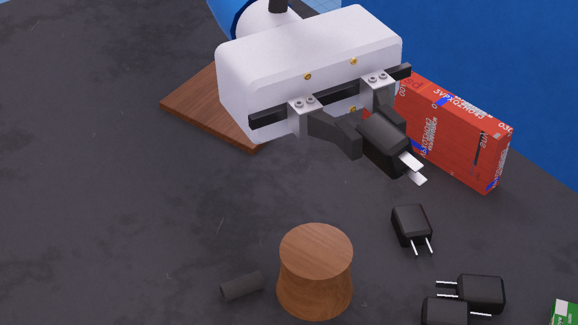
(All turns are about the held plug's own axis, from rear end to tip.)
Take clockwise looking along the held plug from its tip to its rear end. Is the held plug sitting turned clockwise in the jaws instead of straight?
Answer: No
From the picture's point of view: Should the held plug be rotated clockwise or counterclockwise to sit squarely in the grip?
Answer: Clockwise
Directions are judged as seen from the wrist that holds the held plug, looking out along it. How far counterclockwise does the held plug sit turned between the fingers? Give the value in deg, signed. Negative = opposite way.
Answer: -17
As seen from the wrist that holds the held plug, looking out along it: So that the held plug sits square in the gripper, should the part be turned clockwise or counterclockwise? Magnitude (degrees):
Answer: Counterclockwise, 17°
